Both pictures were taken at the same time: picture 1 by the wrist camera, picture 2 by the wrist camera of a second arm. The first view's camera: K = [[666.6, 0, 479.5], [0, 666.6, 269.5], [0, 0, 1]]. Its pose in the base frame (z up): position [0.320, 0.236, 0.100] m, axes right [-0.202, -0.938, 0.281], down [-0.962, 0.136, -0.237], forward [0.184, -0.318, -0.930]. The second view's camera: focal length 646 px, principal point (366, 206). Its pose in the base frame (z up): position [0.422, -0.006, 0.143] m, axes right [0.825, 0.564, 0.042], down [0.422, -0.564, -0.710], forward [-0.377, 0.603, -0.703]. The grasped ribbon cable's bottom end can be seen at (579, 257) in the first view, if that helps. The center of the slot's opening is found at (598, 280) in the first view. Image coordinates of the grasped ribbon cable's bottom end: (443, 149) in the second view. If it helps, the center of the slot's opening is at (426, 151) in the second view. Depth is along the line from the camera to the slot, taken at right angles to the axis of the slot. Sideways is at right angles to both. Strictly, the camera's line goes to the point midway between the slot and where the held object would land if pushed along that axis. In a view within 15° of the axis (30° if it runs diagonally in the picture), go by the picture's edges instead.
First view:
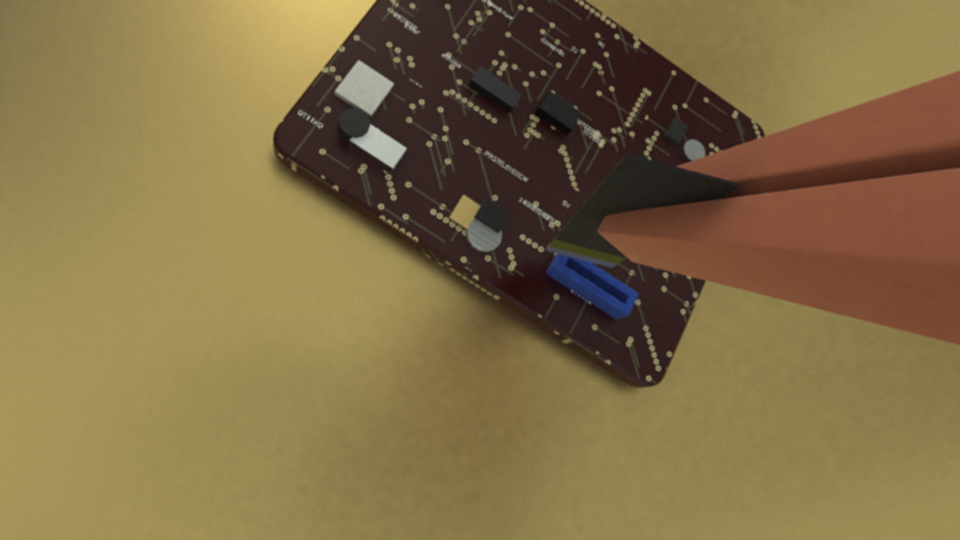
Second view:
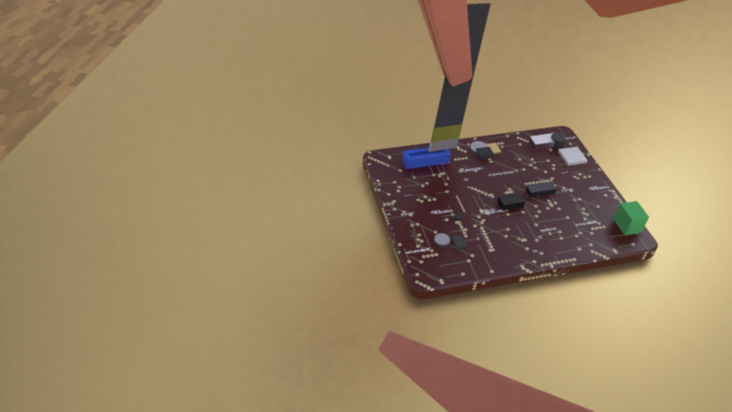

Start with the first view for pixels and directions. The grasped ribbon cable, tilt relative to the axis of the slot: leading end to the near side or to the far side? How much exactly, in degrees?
13.7 degrees to the far side
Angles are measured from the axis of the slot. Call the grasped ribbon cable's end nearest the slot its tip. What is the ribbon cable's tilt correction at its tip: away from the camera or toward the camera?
The tip needs 13.7° toward the camera.
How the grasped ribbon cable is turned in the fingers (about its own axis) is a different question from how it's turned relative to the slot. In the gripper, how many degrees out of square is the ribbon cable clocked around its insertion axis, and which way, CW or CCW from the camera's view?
16.1° CCW
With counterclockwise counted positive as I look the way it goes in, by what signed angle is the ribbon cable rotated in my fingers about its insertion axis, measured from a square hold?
16.1°
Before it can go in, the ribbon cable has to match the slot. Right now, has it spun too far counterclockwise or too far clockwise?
counterclockwise
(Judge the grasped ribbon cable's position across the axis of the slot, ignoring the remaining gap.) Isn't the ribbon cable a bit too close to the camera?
Yes
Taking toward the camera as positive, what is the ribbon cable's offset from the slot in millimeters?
1.9 mm
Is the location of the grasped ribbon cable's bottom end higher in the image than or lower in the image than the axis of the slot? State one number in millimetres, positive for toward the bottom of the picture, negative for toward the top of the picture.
-5.8
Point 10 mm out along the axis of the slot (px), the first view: (622, 268)
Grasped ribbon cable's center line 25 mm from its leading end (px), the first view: (611, 229)
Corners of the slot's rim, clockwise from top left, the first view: (570, 257), (629, 296), (625, 304), (566, 264)
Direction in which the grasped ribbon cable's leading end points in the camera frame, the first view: [-0.06, 0.16, 0.99]
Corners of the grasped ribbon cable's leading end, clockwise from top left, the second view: (428, 150), (455, 146), (457, 147), (429, 151)
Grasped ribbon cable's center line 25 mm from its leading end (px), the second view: (456, 88)
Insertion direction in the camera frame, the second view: [-0.04, 0.71, 0.70]
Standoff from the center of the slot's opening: 1.5 mm
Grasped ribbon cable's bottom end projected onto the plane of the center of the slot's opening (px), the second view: (442, 152)
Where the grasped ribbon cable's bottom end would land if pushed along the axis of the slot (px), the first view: (576, 259)
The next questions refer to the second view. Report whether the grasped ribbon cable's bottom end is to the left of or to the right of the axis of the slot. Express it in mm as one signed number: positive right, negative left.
6.0
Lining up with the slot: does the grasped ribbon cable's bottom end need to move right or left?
Left
